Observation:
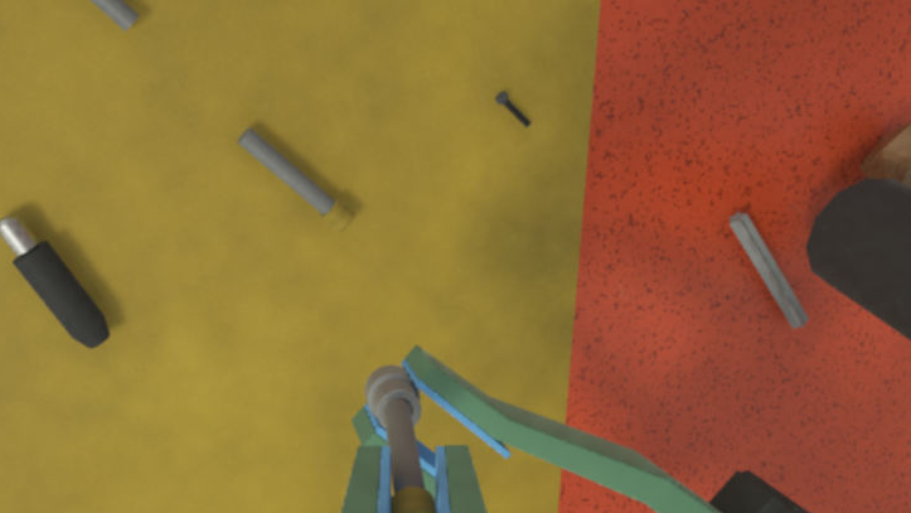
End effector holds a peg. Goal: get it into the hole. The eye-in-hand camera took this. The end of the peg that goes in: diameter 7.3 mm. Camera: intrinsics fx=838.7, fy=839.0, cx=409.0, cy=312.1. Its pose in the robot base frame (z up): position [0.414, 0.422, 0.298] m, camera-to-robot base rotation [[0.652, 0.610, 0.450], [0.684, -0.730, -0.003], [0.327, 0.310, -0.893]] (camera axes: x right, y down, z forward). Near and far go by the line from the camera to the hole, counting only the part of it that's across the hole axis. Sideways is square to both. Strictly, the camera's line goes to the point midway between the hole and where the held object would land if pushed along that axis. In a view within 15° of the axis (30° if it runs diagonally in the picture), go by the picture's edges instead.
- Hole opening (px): (399, 411)
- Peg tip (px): (397, 410)
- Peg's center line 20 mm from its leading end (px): (403, 450)
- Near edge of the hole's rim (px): (394, 399)
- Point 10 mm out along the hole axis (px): (404, 422)
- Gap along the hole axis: 2 mm
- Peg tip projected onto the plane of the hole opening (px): (396, 408)
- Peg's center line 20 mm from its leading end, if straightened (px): (406, 433)
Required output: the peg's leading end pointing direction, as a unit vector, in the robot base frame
[0.11, 0.22, -0.97]
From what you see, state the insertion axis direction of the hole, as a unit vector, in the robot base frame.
[0.25, 0.03, -0.97]
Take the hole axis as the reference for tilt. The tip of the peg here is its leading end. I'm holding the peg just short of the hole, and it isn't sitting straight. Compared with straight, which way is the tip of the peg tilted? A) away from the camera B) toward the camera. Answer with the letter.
B
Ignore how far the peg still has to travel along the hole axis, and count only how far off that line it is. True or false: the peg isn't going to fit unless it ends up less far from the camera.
False
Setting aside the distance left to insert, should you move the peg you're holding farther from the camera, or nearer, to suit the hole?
Farther
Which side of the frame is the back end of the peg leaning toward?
Left
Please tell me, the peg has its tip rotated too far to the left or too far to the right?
Too far to the right.
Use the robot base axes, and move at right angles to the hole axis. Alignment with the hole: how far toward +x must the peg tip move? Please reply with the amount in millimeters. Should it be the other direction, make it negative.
1
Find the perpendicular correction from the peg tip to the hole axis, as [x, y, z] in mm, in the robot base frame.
[1.3, -0.1, 0.3]
